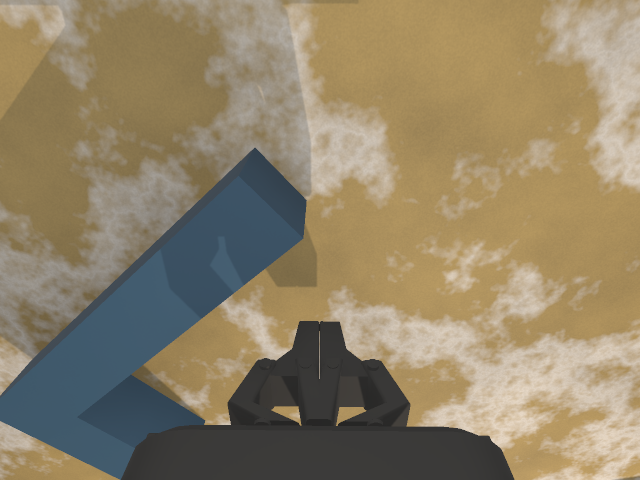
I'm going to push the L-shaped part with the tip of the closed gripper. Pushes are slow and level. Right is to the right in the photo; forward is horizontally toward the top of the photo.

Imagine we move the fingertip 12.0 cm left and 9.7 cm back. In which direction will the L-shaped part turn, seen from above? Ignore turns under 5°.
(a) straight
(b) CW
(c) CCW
b

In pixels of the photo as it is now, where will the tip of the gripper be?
(112, 460)

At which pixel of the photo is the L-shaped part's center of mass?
(135, 350)

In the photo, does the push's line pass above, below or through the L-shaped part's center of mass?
Below it

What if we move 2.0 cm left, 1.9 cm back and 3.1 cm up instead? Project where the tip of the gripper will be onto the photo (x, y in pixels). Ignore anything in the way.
(270, 424)

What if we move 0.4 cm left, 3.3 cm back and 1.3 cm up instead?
(311, 409)

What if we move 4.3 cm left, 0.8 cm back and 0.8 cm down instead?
(229, 336)

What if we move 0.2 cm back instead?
(319, 339)
